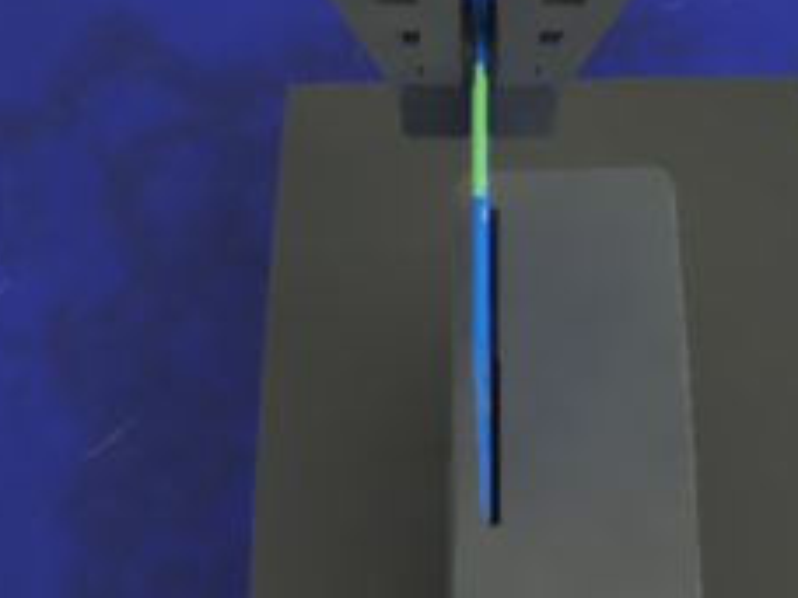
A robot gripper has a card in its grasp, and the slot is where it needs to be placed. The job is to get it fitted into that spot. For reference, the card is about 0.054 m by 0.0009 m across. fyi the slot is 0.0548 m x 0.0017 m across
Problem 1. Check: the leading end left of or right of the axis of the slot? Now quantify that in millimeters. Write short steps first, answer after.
Leading end at (485, 353), slot at (494, 361)
Gap along the axis ≈ 3.1 mm
Pushed straight in, it lands at (486, 358)
Its miss has a component of 8.1 px left
Scale that way ≈ 6.12 px/mm
Offset = 8.1 / 6.12 = 1.3 mm
Final answer: 1.3 mm left
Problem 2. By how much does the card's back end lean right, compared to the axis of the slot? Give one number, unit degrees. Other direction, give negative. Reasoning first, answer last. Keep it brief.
Leading end at (485, 353)
50 mm back along its center line: (482, 221)
If it were straight, that would be at (473, 238)
The difference has a component of 10.3 px right
At about 8.56 px/mm, that's 10.3 / 8.56 = 1.2 mm
Its back end leans asin(1.2 / 50) = 1° that way, so its leading end points left
Final answer: 1
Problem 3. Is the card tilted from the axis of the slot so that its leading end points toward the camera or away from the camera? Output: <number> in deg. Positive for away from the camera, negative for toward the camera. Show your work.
Leading end at (485, 353)
50 mm back along its center line: (482, 221)
If it were straight, that would be at (473, 238)
The difference has a component of 15.8 px away from the camera
At about 7.88 px/mm, that's 15.8 / 7.88 = 2.0 mm
Its back end leans asin(2.0 / 50) = 2° that way, so its leading end points toward the camera
Final answer: -2
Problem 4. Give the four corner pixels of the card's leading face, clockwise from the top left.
(482, 210), (487, 210), (488, 509), (482, 509)
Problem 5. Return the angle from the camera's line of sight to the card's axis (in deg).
18
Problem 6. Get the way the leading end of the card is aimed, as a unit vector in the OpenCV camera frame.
[0.01, 0.53, 0.85]
